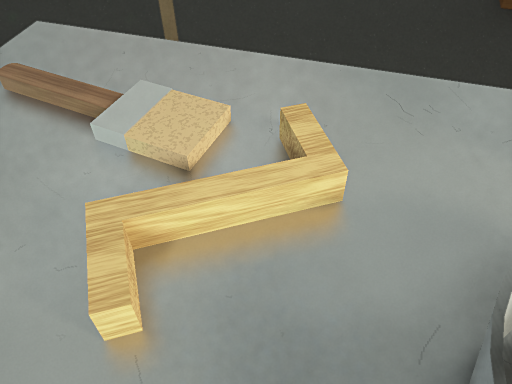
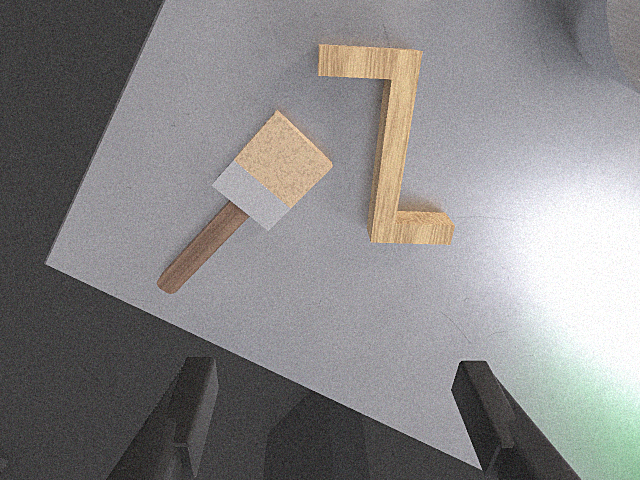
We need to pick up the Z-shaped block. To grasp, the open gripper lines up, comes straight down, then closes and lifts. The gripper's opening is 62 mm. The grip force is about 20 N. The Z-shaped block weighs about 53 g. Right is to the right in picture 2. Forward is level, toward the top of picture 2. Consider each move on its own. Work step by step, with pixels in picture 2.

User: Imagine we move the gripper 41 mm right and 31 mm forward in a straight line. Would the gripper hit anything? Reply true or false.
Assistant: Path of the gripper's tip: (337, 374) to (521, 270)
Height above the table: 208 mm to 208 mm
Nothing is in the way.
Answer: false

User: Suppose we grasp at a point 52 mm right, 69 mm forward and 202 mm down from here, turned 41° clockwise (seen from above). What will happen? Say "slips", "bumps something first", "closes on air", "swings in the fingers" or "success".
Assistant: Open fingertips: (367, 7) and (430, 82)
Their height above the table: 6 mm
Way in: clear.
The fingers overlap it by 17 mm from their tips.
They meet a corner or a slope.
That's too steep for friction to hold.
Answer: slips

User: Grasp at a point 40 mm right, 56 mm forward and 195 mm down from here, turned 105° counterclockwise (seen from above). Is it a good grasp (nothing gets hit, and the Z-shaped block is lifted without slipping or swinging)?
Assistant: Open fingertips: (374, 14) and (387, 118)
Their height above the table: 13 mm
Way in: a finger hits the Z-shaped block at (398, 130).
Answer: No
